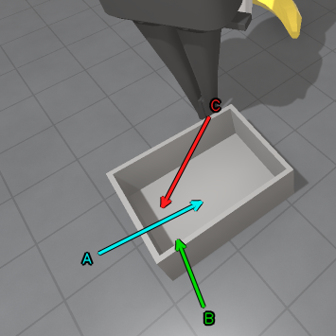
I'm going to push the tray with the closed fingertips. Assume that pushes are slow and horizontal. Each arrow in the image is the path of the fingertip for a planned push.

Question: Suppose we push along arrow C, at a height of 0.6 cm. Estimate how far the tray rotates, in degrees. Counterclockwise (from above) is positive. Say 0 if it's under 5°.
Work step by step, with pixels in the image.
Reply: The push goes from (208, 117) to (162, 206).
In the image, it goes mostly down.
The center of mass is at (206, 187). Projected to the push's height, it's at (208, 191).
The push's line passes left of the center of mass.
Pushing down, left of the center of mass, turns it counterclockwise.
Answer: 22
